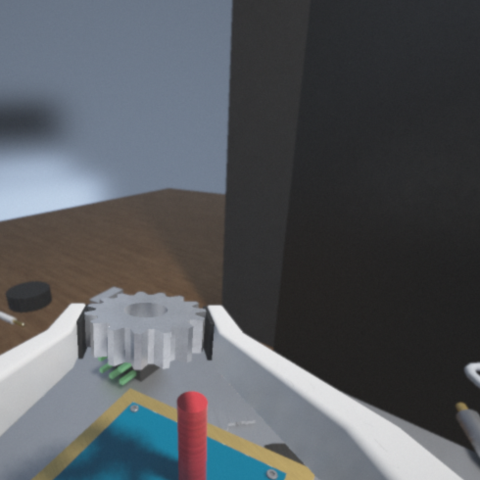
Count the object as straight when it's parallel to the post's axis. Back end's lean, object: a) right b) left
a
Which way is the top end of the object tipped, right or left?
It's tipped right.
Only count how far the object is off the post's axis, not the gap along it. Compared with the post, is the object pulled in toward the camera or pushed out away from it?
Pulled in
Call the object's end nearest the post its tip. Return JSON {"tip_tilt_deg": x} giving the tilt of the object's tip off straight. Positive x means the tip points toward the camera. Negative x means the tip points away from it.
{"tip_tilt_deg": 8}
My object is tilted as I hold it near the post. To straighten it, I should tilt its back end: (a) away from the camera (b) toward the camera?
b
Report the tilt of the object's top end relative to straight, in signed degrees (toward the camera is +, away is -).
-8°
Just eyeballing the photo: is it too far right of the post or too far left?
It's too far left.
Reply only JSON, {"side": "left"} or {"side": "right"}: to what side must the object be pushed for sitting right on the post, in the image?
{"side": "right"}
